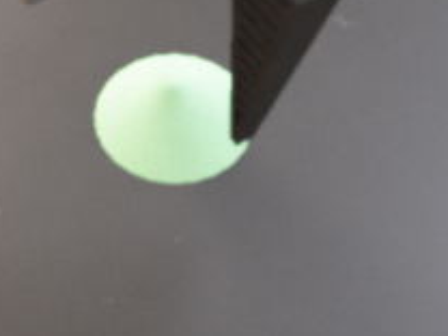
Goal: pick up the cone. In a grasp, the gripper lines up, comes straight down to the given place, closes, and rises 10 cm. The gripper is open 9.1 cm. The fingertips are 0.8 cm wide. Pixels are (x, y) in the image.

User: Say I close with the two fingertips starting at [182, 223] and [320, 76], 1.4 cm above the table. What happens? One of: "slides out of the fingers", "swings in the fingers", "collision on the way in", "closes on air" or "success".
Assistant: closes on air
